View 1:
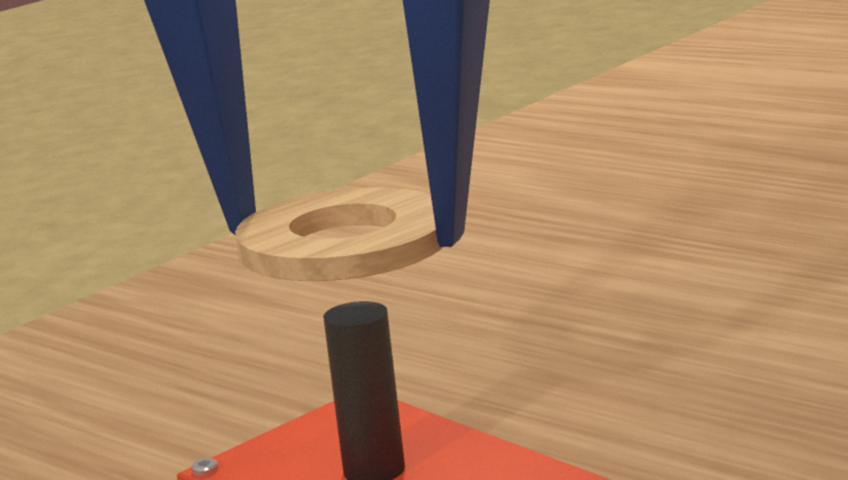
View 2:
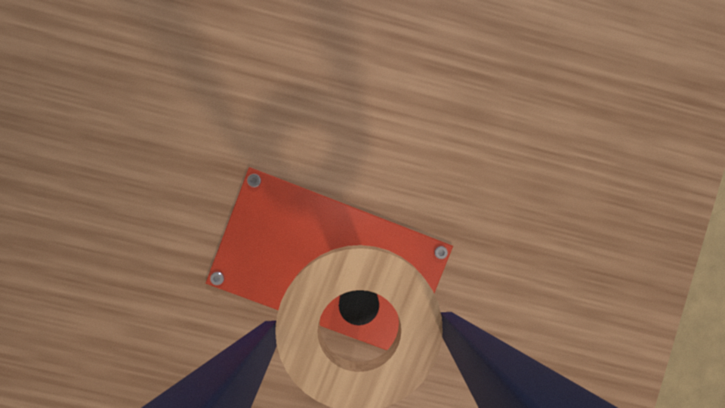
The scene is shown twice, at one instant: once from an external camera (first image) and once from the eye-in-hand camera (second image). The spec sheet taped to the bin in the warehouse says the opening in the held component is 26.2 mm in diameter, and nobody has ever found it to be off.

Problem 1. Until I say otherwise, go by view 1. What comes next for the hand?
It's lined up and straight, so push it straight on.
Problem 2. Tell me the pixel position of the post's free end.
(355, 313)
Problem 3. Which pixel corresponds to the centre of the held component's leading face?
(345, 243)
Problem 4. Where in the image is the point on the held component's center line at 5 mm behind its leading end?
(343, 223)
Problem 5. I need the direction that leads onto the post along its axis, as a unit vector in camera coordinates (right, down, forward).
[0.10, 0.94, 0.33]
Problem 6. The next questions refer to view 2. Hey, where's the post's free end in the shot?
(359, 305)
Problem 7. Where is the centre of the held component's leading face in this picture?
(359, 323)
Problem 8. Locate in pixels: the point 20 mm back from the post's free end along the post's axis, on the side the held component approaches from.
(359, 327)
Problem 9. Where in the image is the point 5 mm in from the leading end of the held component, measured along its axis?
(359, 330)
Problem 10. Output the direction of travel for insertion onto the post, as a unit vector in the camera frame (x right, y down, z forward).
[-0.03, -0.05, 1.00]
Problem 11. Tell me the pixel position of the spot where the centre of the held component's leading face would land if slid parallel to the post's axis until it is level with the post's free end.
(358, 302)
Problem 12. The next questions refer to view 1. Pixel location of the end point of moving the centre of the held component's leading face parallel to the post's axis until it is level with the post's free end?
(354, 314)
